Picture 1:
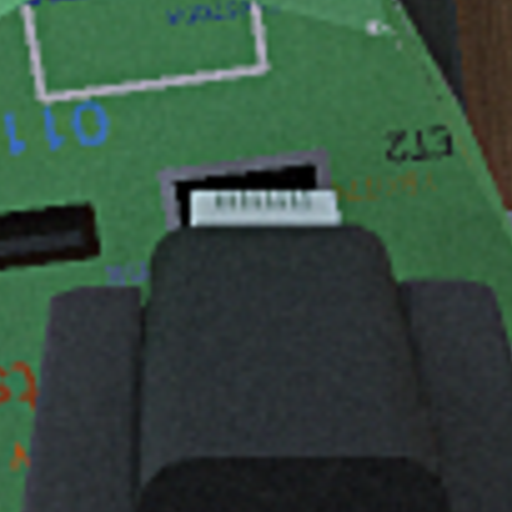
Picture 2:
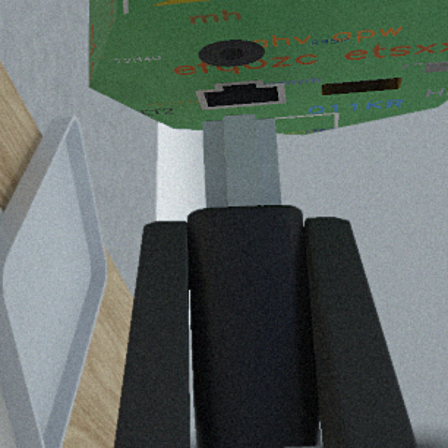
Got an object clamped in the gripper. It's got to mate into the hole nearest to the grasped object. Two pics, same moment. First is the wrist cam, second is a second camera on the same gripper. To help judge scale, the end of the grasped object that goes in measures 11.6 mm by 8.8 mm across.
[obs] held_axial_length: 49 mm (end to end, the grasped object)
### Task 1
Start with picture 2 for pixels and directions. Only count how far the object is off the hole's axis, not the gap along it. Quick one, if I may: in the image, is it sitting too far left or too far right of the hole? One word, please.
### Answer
left
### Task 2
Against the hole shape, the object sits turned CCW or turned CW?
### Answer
CW
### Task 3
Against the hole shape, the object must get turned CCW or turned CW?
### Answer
CCW
